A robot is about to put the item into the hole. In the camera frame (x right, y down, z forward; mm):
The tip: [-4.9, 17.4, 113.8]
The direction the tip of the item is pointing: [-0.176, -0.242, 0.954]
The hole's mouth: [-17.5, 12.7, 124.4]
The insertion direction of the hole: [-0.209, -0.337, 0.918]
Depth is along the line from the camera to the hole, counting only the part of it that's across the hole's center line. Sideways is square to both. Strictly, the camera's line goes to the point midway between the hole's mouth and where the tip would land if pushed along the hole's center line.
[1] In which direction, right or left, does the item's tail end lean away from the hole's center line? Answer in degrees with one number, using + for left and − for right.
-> 0.7

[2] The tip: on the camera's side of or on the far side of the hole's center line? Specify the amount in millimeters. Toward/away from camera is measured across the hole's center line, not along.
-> 2.7 mm to the far side

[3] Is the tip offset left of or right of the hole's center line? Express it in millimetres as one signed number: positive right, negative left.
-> 9.6

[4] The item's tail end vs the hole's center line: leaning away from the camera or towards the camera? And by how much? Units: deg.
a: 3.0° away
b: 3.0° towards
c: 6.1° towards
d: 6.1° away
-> c
